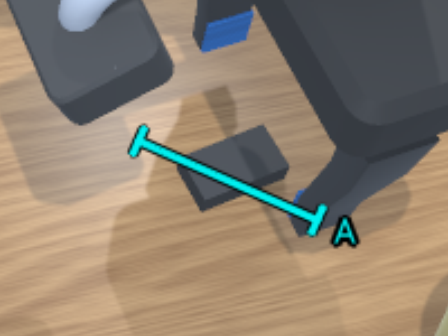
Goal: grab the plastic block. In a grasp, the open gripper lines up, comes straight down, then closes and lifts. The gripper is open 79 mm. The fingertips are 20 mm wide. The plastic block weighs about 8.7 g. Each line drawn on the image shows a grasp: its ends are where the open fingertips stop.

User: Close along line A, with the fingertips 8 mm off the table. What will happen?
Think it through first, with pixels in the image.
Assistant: Open fingertips: [138, 141] and [317, 220]
Way in: clear.
The fingers overlap it by 3 mm from their tips.
Width at the pads: 35 mm
Once gripped, the pads press on it head-on.
Weight: about 8.7 g
Center of mass: [232, 167], 8 mm horizontally from the middle of where it's gripped
The pads can hold that.
Answer: It's held firmly, and lifts cleanly.
